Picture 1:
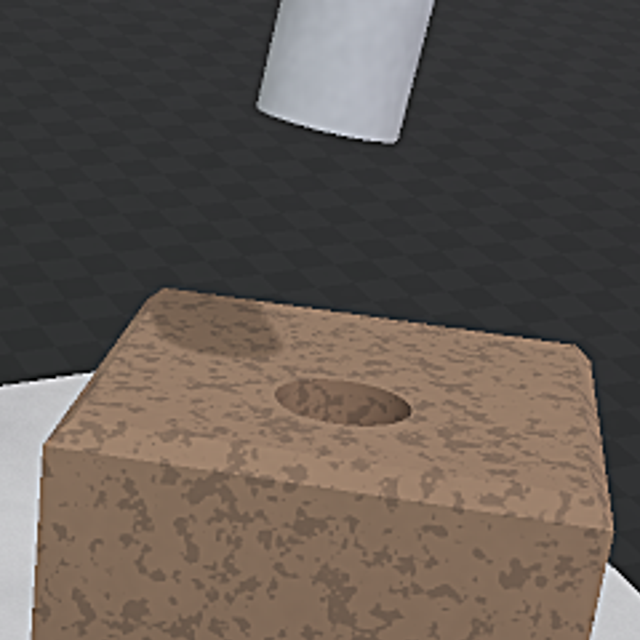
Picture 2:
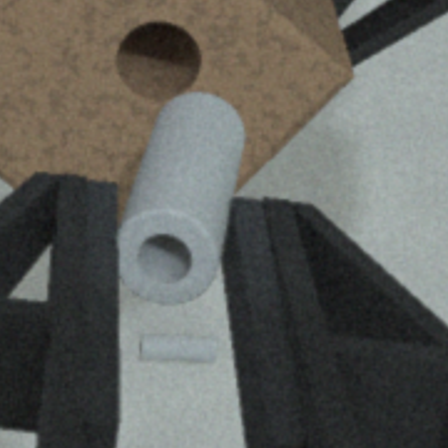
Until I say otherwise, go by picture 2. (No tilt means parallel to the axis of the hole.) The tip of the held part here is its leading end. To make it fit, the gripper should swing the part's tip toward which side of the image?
Left
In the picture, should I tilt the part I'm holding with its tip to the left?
Yes
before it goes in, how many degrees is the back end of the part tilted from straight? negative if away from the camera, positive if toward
+2°
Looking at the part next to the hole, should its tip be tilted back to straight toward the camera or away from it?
Its tip should be tilted back toward the camera.
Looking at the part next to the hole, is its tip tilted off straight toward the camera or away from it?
Its tip is tilted off away from the camera.
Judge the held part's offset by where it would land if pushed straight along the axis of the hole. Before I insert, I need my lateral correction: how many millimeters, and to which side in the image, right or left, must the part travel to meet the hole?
3.2 mm, left
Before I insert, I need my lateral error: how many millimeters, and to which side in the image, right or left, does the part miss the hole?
3.2 mm, right
